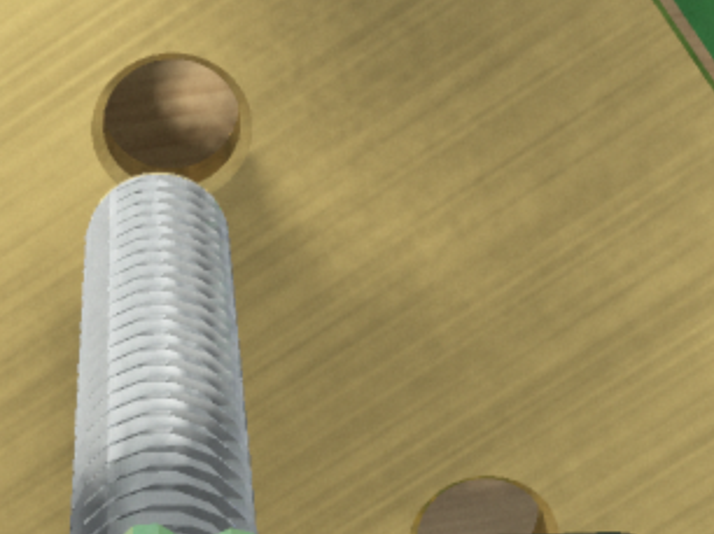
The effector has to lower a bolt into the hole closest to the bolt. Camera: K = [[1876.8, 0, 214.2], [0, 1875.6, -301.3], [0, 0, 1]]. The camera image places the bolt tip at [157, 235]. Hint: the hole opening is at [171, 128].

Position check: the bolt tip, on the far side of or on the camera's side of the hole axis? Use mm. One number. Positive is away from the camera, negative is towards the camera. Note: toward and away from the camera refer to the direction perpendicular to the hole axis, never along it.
-1

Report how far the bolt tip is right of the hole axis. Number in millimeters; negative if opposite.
-1

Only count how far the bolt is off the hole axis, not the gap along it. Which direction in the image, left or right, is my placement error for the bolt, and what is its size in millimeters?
Left, 1 mm

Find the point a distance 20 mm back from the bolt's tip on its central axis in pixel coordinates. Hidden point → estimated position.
[162, 455]

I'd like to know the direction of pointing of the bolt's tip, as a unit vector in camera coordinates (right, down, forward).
[-0.04, -0.21, 0.98]

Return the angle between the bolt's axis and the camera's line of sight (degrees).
28°

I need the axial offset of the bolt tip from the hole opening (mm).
15 mm

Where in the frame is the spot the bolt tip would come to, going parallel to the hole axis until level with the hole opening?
[156, 118]
